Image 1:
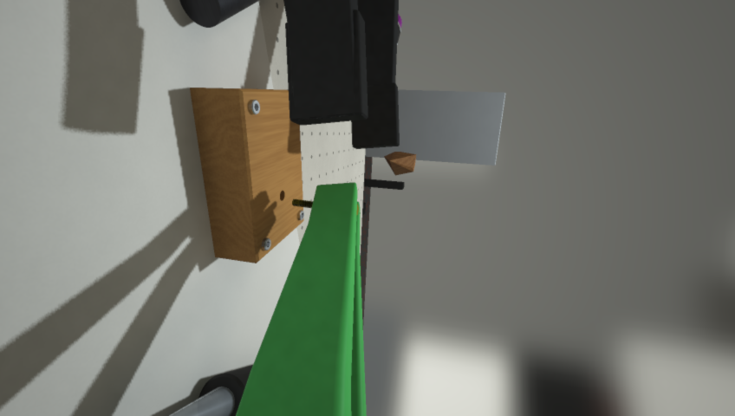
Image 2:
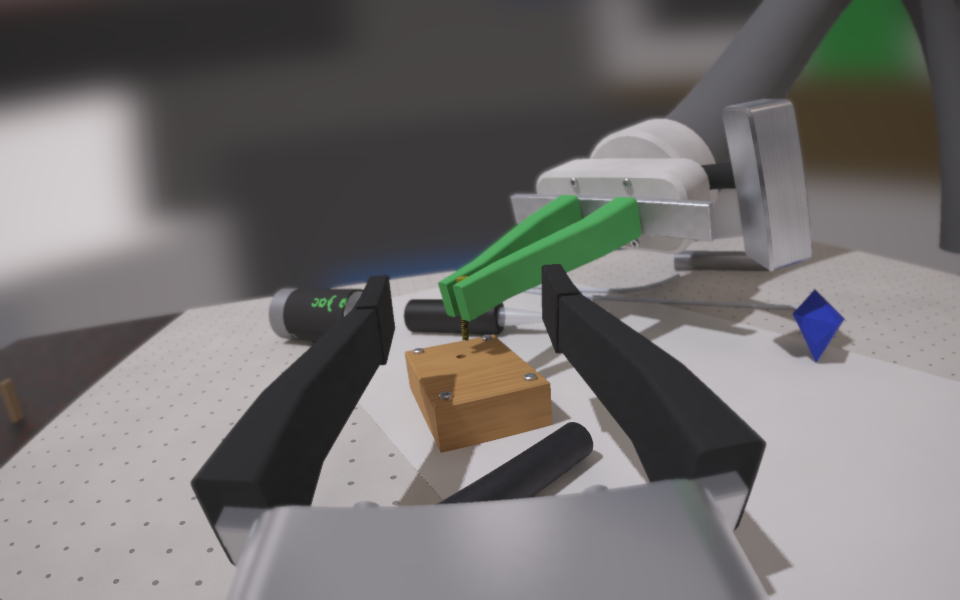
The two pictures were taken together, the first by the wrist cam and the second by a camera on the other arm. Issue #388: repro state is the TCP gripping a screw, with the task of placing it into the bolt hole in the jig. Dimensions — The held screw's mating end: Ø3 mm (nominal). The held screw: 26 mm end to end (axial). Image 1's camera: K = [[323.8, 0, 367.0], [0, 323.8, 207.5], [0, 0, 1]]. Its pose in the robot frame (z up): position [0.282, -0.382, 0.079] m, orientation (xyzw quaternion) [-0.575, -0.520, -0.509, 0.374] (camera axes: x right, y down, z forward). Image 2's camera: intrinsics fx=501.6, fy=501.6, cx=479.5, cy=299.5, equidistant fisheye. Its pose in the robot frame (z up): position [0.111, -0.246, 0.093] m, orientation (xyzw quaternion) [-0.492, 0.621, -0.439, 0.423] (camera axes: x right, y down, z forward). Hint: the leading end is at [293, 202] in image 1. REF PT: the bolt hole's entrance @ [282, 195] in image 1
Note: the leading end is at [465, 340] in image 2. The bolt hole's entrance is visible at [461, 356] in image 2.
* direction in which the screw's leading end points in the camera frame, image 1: [-0.96, -0.12, 0.26]

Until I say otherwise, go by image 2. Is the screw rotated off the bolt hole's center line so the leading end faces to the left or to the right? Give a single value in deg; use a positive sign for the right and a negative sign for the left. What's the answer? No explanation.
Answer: -4

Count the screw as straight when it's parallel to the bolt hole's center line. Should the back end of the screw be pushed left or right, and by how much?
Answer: Left, 4°
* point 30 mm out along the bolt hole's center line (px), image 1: [353, 202]
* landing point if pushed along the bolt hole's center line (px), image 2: [467, 354]

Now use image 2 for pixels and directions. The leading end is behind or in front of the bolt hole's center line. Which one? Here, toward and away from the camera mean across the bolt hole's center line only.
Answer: behind

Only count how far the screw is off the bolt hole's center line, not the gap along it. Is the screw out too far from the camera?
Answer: Yes
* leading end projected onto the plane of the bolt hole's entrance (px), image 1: [279, 200]
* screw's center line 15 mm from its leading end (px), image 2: [464, 305]

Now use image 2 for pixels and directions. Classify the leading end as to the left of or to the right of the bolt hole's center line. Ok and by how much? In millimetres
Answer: right, 2.6 mm
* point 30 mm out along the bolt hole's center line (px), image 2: [453, 286]

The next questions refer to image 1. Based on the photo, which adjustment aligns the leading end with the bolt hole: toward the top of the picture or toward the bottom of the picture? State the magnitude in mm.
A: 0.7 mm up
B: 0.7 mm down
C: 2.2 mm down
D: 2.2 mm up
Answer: D

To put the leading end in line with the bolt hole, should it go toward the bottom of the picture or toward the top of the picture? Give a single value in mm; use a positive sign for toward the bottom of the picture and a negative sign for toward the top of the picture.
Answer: -2.2

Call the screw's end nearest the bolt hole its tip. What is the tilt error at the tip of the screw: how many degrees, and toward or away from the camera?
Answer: 3° away from the camera

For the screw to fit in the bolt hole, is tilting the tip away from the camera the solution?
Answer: No
